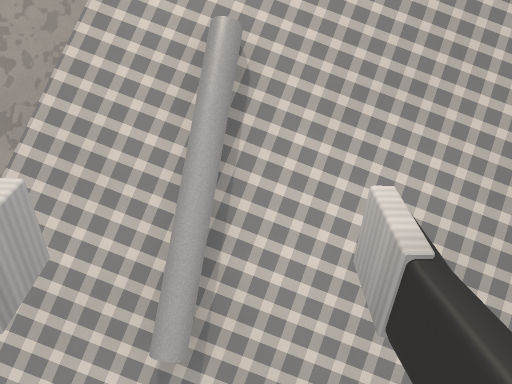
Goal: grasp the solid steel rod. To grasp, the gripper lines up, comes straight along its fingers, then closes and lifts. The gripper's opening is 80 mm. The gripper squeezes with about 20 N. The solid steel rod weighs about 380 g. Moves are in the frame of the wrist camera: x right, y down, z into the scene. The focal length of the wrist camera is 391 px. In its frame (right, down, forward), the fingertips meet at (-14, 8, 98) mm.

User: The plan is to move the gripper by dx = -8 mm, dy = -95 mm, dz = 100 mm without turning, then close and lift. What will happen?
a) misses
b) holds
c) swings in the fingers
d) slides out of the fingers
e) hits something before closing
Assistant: a

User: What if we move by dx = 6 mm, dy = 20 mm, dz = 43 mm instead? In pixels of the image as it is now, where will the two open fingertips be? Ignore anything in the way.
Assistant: (121, 269) and (344, 271)

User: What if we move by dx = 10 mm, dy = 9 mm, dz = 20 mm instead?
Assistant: (109, 244) and (374, 248)

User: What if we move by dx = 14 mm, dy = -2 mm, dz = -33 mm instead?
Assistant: (10, 224) and (494, 231)

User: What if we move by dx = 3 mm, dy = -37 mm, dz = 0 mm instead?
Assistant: (50, 69) and (372, 79)

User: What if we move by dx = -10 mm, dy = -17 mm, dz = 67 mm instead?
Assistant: (104, 168) and (295, 172)

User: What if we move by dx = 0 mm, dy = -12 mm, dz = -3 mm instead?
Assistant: (33, 171) and (363, 178)
